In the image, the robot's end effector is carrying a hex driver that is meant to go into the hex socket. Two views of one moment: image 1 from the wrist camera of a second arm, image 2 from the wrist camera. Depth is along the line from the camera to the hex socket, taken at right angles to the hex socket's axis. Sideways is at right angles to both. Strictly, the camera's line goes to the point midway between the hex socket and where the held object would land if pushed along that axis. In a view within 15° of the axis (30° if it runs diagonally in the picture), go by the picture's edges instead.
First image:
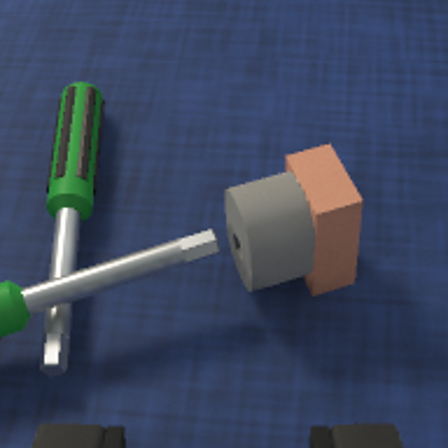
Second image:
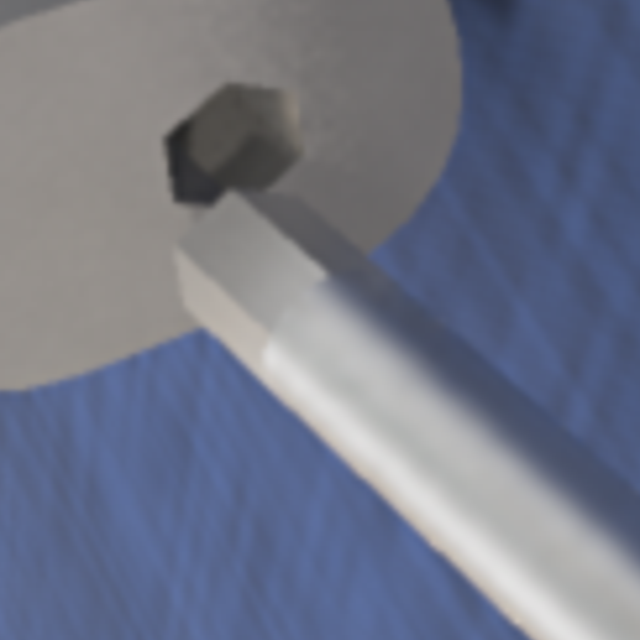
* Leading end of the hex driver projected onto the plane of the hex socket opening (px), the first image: [235, 235]
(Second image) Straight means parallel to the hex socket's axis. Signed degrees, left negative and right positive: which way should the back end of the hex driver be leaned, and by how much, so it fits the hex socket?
-3°
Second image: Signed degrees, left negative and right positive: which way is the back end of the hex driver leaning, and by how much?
+3°
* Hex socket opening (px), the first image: [238, 246]
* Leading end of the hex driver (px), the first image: [216, 241]
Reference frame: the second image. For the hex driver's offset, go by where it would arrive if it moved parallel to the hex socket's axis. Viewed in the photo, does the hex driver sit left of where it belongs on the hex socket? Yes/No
Yes
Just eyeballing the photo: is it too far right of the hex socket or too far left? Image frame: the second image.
It's too far left.
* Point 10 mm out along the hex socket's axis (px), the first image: [203, 256]
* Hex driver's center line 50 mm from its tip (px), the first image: [42, 296]
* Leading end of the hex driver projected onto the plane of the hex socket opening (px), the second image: [188, 195]
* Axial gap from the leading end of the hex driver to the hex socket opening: 0.6 cm
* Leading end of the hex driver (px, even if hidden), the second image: [236, 245]
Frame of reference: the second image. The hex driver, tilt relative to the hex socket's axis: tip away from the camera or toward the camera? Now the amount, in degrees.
Toward, 2°
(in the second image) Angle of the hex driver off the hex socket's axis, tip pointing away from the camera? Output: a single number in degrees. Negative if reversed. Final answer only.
-2
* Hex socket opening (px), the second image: [235, 147]
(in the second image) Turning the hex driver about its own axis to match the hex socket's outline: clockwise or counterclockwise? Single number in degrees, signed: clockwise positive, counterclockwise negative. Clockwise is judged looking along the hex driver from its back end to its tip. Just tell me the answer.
0
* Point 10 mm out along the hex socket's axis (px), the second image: [323, 235]
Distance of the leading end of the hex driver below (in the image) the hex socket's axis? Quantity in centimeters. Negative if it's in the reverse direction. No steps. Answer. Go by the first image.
-0.3
